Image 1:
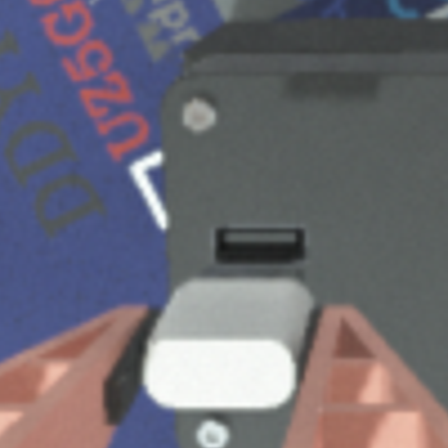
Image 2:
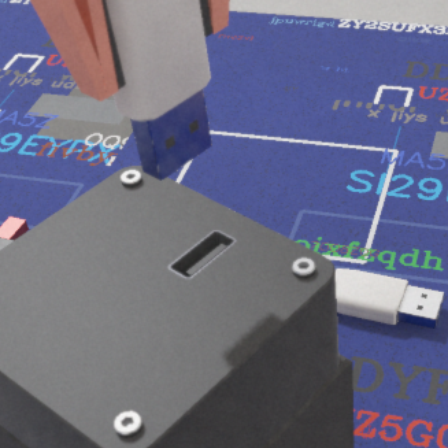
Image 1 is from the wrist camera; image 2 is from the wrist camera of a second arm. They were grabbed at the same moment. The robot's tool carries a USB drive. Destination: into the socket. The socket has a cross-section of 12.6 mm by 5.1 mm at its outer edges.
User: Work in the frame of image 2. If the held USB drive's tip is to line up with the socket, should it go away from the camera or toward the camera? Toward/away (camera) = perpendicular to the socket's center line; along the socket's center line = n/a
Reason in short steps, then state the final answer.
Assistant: Image 2: tip at (178, 159), socket at (202, 253)
Image 1: tip at (253, 284), socket at (260, 245)
Let g be the gap along the axis, d the offset away from image 2's camera, and s the offset to the right in image 2
s ≈ -0.9 mm
In image 2 it looks 16.0 mm out along the axis: 0.75 g + 0.66 d = 16.0
In image 1 it looks 4.8 mm out along the axis: 0.25 g + 0.94 d - 0.25 s = 4.8
Solving: g = 22.3 mm, d = -1.1 mm
Answer: Away
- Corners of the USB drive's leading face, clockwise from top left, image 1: (204, 267), (301, 267), (302, 302), (205, 302)
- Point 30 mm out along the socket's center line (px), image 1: (236, 303)
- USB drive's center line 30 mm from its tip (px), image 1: (225, 357)
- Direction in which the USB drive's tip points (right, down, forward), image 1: [0.00, -0.24, 0.97]
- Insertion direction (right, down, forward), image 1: [0.00, -0.24, 0.97]
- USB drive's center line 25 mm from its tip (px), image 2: (148, 14)
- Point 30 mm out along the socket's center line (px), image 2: (174, 114)
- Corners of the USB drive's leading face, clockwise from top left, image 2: (142, 172), (194, 137), (213, 146), (161, 182)
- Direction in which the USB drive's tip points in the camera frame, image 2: [0.05, 0.67, 0.74]
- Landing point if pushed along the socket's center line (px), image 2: (198, 258)
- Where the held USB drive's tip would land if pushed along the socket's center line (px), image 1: (269, 244)
